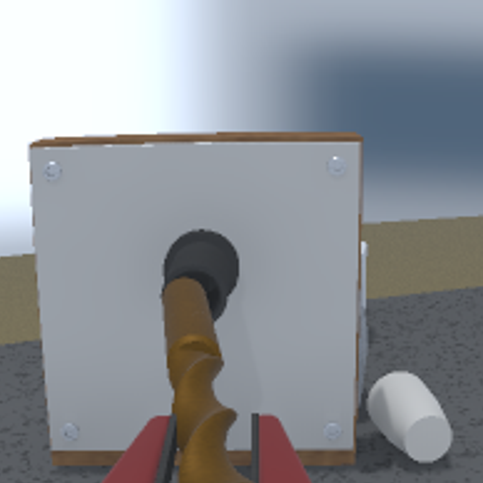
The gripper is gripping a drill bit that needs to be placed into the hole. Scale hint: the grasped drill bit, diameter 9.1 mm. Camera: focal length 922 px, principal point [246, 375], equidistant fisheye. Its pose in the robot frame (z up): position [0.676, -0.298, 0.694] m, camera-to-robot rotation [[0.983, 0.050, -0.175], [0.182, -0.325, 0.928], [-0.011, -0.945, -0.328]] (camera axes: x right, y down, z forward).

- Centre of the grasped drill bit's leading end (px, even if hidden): [183, 298]
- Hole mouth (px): [194, 297]
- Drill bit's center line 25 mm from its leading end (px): [189, 331]
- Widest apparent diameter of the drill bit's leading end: 35 px
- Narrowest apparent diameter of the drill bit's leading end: 34 px
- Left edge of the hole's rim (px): [169, 297]
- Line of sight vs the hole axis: 15°
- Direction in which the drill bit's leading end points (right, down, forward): [-0.11, -0.32, 0.94]

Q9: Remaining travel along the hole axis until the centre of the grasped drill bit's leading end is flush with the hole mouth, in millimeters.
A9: Unclear from nearly end-on: probably 0 to 11 mm. A side view would settle it.
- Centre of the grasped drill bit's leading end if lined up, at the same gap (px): [193, 299]
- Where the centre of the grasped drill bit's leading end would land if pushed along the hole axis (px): [184, 295]

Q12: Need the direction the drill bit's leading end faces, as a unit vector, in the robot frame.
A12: [-0.28, 0.96, 0.00]

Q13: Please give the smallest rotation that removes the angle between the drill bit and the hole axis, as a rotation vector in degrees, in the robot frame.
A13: [0, 0, -7]

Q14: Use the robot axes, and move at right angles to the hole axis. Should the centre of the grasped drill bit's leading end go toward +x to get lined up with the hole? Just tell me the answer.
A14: Yes

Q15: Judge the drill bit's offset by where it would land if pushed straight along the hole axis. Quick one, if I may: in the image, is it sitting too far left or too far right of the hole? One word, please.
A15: left

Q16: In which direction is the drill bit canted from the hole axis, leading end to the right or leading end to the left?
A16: Left

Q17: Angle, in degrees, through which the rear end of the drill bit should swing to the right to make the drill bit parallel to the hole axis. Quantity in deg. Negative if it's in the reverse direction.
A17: -7
